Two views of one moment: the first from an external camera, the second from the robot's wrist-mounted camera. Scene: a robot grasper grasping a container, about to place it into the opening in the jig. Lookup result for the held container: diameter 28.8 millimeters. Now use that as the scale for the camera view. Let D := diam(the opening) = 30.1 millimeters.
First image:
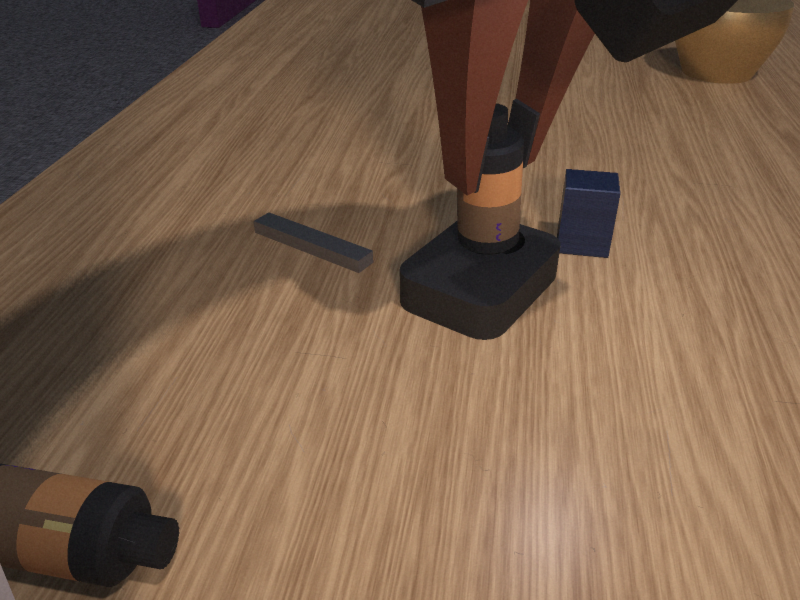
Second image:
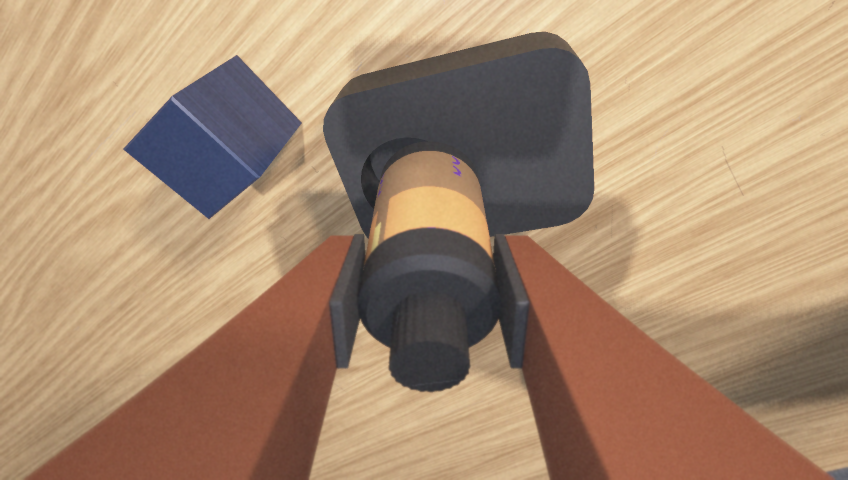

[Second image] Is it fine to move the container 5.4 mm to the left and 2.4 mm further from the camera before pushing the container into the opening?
Not yet. Swing the container's rear end 3.8° to the left, pivoting on its leading end. Then make that move, and slide it straight in.
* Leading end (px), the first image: (488, 240)
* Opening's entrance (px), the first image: (493, 238)
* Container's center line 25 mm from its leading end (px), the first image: (489, 193)
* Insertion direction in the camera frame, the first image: [0.00, 0.82, 0.58]
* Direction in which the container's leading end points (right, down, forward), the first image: [0.05, 0.79, 0.61]
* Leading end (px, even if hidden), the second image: (429, 184)
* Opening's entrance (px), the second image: (410, 184)
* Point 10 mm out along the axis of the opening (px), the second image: (407, 202)
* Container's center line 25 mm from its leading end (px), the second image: (429, 234)
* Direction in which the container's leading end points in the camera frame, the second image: [0.00, -0.60, 0.80]
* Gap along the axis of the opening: 2.2 mm
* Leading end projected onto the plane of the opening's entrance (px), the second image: (429, 180)
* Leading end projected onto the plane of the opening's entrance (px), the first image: (487, 243)
